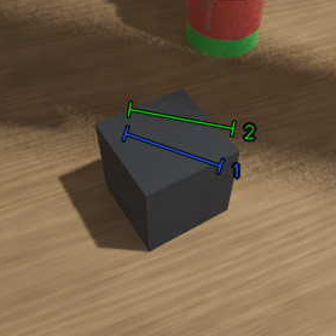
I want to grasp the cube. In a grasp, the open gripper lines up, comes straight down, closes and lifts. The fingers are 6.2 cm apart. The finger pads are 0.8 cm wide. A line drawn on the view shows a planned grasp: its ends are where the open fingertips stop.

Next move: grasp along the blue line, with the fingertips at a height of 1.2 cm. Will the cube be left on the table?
Yes
